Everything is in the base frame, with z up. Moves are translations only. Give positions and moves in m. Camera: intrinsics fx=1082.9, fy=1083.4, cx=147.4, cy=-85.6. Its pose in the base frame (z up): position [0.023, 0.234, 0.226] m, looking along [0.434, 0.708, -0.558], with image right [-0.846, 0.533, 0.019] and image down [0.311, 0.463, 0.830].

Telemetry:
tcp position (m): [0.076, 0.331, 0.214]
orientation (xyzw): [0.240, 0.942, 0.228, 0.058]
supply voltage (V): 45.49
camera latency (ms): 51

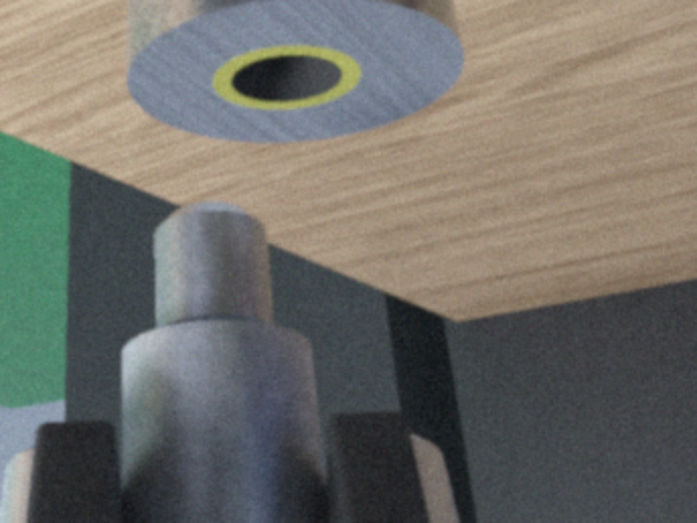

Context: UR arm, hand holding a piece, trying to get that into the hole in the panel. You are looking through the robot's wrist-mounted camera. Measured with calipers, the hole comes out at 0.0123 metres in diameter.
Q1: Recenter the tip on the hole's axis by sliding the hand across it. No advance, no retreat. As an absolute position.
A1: [0.066, 0.331, 0.214]
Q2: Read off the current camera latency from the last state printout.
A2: 51 ms
